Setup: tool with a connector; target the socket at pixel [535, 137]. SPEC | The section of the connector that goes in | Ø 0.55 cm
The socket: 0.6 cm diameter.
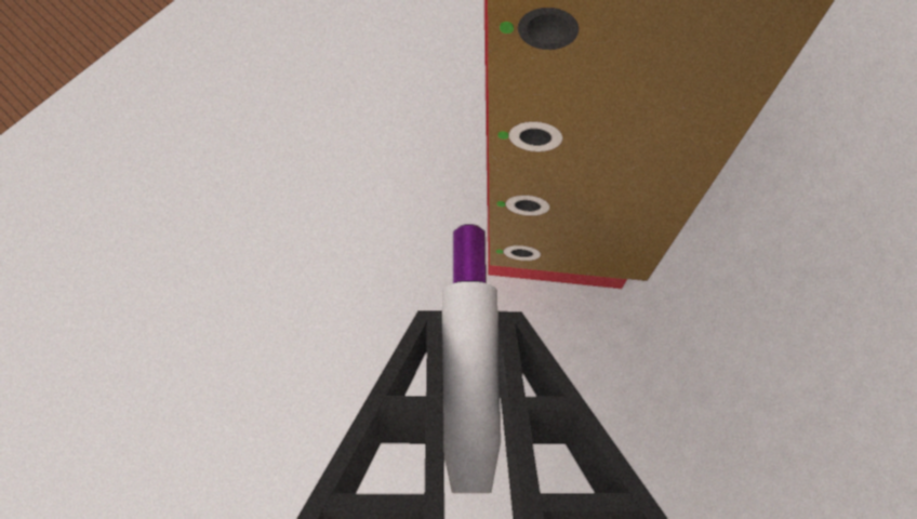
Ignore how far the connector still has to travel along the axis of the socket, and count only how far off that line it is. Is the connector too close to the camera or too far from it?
Too close

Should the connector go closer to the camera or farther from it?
Farther

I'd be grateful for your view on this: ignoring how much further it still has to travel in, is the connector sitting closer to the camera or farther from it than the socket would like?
closer

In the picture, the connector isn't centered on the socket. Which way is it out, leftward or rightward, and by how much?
Leftward, 9.6 mm

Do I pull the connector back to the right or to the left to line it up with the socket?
right

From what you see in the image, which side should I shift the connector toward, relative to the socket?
The right

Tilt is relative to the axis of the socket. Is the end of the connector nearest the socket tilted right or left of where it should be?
left

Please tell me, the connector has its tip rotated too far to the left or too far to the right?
Too far to the left.
